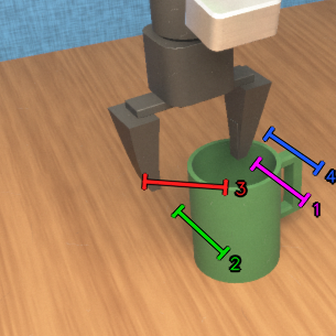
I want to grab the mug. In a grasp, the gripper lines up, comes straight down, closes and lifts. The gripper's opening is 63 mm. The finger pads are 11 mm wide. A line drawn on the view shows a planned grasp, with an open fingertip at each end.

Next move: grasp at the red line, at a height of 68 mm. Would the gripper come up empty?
No
